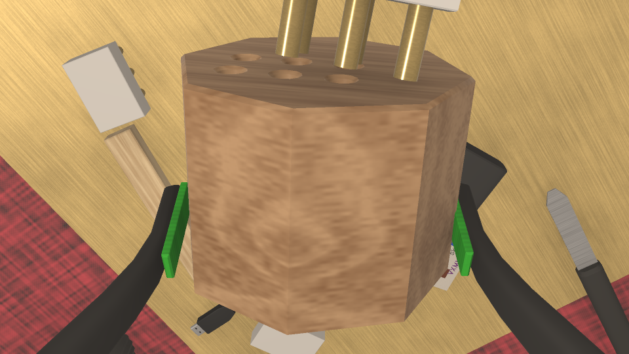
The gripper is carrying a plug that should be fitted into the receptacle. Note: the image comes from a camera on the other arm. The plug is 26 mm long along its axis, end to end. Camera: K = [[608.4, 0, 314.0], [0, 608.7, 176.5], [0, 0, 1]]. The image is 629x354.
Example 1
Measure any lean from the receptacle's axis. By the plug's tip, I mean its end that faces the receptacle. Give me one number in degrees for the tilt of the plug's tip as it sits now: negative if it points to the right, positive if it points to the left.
+8°
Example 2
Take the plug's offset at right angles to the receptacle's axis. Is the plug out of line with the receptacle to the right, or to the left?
right
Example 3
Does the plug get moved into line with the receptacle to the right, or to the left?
left
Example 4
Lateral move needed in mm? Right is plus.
-12 mm
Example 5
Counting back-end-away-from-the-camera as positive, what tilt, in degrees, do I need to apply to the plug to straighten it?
-8 degrees
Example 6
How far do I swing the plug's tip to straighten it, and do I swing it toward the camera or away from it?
8°, away from the camera
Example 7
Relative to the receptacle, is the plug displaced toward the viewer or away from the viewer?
Toward the viewer
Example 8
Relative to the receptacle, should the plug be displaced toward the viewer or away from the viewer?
Away from the viewer
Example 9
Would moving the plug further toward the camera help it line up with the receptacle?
No
